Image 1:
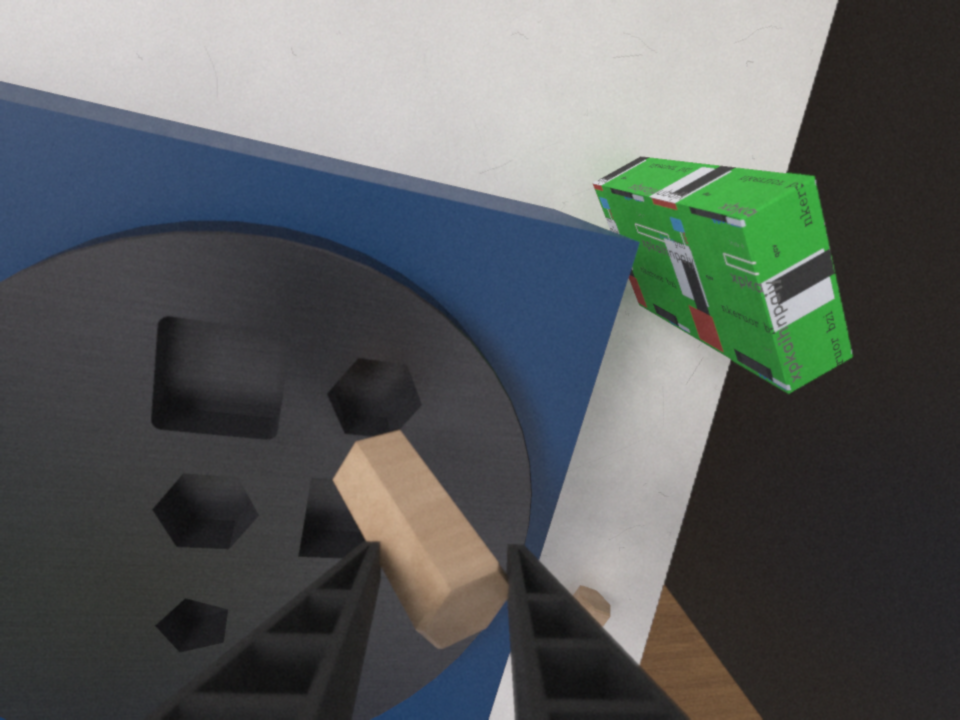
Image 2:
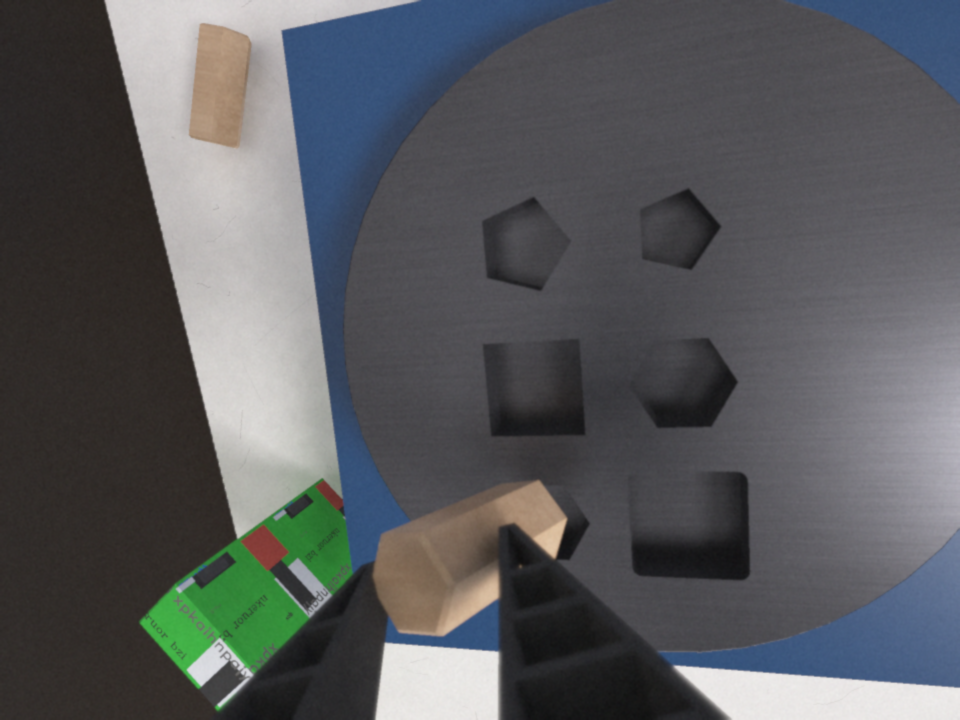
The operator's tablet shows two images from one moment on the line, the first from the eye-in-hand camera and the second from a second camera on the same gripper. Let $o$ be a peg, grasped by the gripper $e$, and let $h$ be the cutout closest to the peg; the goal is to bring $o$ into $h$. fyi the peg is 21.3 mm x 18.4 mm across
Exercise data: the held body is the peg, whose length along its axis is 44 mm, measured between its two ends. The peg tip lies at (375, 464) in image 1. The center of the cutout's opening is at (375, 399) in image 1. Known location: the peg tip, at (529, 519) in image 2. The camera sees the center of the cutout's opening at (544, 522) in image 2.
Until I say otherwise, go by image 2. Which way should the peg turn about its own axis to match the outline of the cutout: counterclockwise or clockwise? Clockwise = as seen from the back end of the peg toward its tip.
Clockwise
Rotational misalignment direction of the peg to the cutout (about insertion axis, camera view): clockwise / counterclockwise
counterclockwise
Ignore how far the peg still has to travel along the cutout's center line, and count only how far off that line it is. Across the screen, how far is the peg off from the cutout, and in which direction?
3.7 mm to the left
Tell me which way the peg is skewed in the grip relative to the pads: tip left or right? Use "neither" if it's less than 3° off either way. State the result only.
Right
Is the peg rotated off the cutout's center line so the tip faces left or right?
Right
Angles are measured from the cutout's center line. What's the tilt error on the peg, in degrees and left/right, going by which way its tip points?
21° right
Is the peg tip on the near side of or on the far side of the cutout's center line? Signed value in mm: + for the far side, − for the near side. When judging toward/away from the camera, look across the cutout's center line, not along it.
-8.0
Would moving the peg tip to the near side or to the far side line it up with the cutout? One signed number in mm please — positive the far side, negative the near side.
8.0
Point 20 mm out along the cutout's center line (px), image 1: (382, 436)
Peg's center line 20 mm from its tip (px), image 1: (413, 522)
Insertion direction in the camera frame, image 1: [-0.23, -0.36, 0.90]
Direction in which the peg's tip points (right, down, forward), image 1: [-0.52, -0.49, 0.70]
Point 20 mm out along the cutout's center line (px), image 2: (532, 558)
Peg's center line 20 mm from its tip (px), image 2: (482, 544)
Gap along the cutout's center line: 17.4 mm
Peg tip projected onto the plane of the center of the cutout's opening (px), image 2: (540, 491)
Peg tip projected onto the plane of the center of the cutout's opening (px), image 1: (370, 430)
